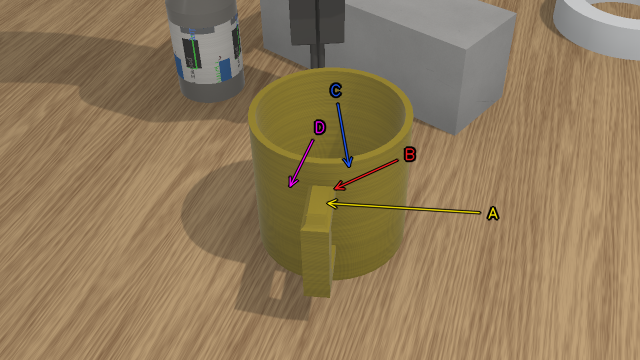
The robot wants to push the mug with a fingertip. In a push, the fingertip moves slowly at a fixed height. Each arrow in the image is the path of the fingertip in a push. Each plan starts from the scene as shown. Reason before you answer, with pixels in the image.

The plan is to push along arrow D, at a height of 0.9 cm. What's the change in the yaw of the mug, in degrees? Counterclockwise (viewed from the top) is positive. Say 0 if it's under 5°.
Center of mass: (330, 189)
Path: (312, 140) to (290, 185)
Looking along the push, its line passes 3.0 cm right of the center of mass.
Pushing on the right turns it counterclockwise.
Answer: 10

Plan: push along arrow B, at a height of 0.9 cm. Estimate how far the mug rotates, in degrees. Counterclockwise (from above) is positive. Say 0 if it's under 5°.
Center of mass: (330, 189)
Path: (397, 160) to (335, 188)
Looking along the push, its line passes 2.0 cm right of the center of mass.
Pushing on the right turns it counterclockwise.
Answer: 27
